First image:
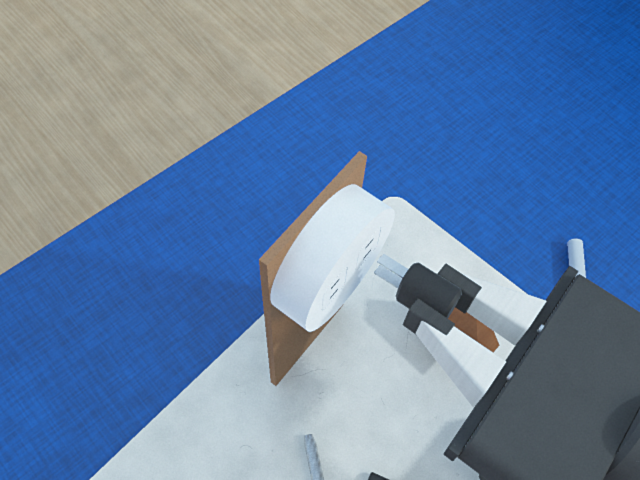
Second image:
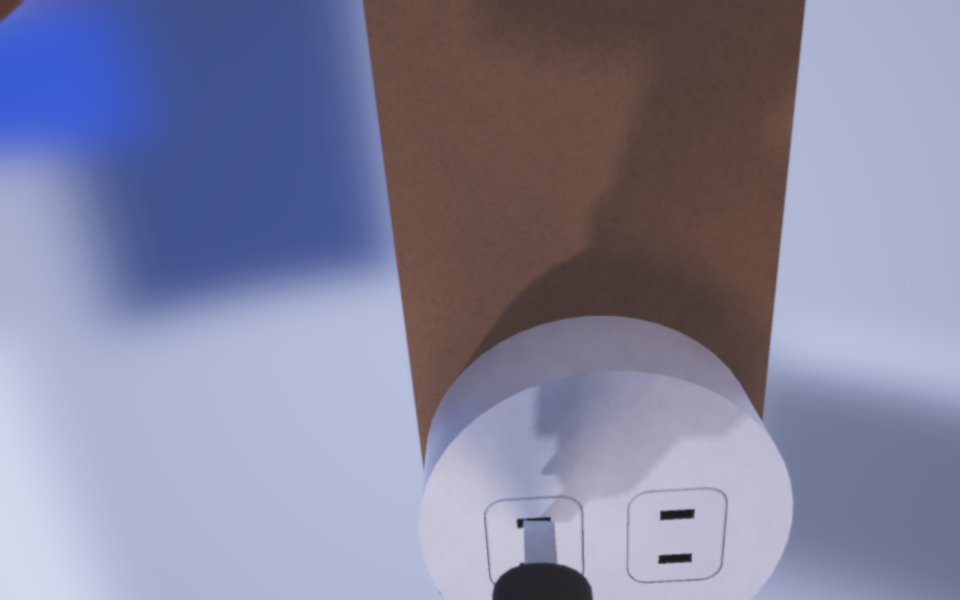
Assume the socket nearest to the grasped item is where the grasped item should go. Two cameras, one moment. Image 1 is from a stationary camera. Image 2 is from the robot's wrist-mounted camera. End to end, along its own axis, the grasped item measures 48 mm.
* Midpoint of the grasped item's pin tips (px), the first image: [378, 263]
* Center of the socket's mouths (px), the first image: [368, 248]
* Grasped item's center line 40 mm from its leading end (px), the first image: [439, 302]
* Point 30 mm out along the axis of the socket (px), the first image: [412, 279]
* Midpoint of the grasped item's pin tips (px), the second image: [537, 546]
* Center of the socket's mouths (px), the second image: [535, 544]
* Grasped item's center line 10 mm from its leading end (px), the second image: [539, 582]
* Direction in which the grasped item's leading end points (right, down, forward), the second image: [0.04, -0.44, 0.90]
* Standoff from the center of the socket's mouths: 8.0 mm
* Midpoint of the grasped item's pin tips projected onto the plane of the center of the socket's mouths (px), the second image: [535, 519]
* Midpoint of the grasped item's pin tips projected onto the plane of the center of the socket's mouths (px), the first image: [366, 255]

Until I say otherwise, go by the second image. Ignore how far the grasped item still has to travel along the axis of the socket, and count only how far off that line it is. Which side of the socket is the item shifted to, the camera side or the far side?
The camera side, 7.2 mm.

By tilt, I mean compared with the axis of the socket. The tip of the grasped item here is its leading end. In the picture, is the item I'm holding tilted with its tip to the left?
No

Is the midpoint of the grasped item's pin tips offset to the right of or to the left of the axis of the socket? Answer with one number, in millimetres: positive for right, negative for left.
0.6
